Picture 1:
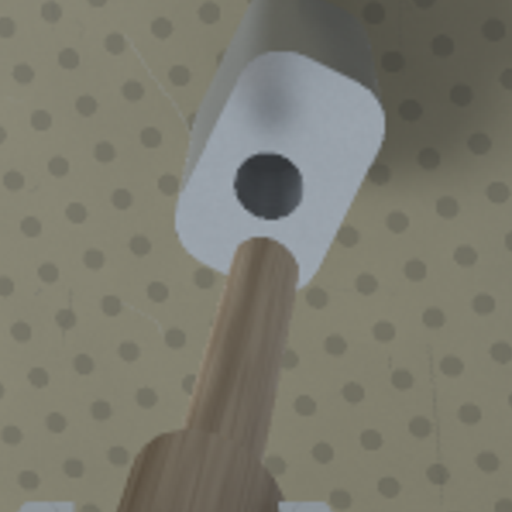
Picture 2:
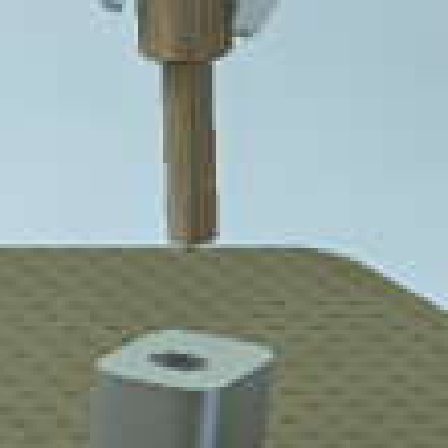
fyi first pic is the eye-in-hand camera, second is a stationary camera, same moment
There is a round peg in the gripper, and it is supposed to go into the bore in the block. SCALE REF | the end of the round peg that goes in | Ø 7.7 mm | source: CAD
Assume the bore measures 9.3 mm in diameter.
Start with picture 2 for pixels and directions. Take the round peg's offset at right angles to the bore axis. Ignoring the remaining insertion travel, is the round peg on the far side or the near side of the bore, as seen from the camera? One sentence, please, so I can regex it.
It is on the far side.

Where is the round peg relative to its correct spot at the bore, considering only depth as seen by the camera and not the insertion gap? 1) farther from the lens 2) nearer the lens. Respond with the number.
1

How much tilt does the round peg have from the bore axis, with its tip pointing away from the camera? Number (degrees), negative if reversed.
4.6

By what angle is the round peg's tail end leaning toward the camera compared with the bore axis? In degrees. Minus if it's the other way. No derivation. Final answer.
4.6
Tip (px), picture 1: [265, 268]
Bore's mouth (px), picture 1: [268, 186]
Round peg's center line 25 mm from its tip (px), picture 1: [218, 460]
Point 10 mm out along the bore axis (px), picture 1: [267, 231]
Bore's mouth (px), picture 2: [178, 361]
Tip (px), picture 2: [192, 237]
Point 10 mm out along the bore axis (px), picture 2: [186, 298]
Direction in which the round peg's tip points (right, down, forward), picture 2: [0.09, 0.94, 0.32]
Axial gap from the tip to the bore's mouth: 0.019 m
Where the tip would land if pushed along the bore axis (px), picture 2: [178, 359]
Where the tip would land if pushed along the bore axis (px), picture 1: [269, 177]

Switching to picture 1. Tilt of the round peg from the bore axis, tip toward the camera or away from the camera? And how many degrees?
Toward, 4.3°

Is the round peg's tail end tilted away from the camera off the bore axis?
Yes

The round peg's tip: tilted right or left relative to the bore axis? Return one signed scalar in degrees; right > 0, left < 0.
8.1
